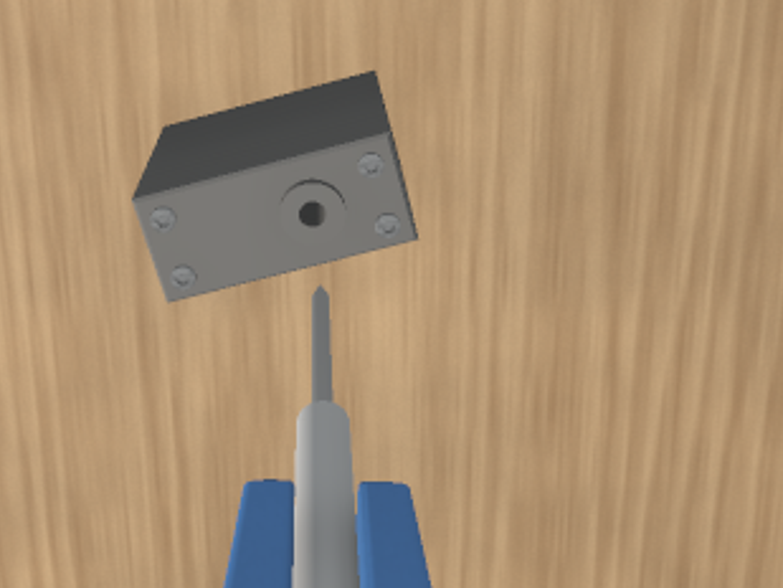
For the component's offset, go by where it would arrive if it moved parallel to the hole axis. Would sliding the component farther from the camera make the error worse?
No
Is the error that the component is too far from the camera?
No
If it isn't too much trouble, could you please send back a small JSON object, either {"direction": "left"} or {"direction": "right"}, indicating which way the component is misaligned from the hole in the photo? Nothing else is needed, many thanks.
{"direction": "right"}
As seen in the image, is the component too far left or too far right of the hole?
Too far right
